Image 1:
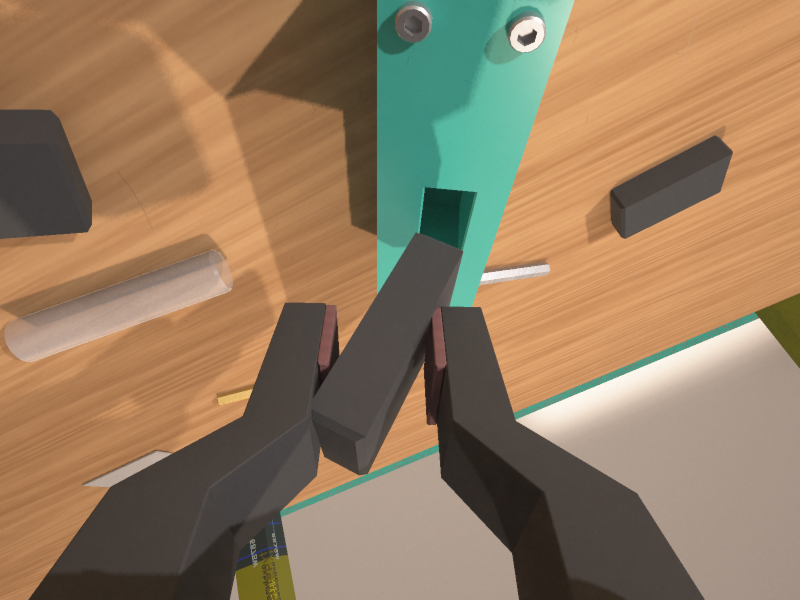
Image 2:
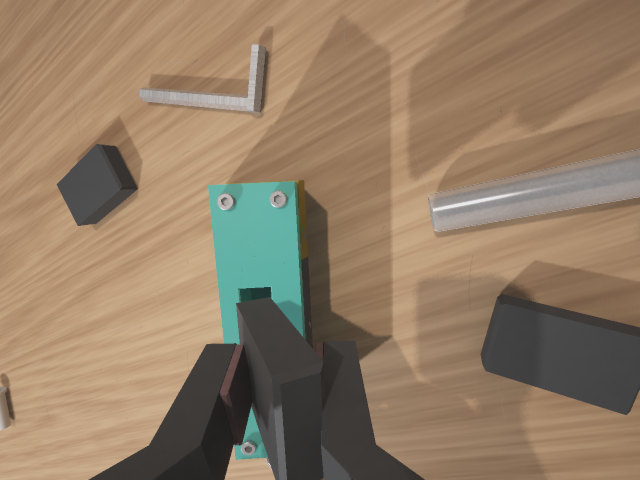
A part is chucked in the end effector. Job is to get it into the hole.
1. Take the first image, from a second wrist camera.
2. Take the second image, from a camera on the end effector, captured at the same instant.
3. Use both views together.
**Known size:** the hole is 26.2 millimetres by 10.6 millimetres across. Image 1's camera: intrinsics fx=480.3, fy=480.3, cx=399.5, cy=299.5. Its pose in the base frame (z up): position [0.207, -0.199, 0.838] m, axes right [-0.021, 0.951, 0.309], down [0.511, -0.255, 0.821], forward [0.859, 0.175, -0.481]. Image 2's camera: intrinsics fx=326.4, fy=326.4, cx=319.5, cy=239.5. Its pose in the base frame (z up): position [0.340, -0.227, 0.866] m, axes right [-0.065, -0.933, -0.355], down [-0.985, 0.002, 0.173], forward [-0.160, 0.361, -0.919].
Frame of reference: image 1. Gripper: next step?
Tilt the part's back end 20.7° right and 2.6° away from the camera, pivoting on its tip. Move the part 1.2 mm right and 0.6 mm towards the camera. Then push it straight in.

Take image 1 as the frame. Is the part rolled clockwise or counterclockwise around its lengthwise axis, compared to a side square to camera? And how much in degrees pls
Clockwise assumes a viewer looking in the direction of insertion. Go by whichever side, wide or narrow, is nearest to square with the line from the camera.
counterclockwise, 10.6°

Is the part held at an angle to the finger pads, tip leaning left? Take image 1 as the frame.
no

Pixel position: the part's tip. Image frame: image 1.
[434, 275]

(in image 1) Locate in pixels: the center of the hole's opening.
[442, 230]

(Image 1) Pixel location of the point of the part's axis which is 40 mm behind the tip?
[345, 436]

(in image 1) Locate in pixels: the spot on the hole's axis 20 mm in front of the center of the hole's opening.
[438, 304]

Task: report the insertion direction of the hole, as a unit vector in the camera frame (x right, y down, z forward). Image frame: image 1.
[0.09, -0.85, 0.52]

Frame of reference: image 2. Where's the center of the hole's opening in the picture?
[258, 324]

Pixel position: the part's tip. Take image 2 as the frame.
[255, 338]

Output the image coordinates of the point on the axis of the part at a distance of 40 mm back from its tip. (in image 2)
[299, 423]

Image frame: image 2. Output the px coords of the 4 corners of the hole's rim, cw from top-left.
[239, 288], [270, 287], [275, 358], [245, 359]

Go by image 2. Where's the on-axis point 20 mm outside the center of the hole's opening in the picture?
[247, 353]

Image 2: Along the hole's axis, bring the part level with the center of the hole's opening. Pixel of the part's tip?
[261, 322]

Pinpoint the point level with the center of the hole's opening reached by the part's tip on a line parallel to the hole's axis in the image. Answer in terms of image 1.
[437, 232]
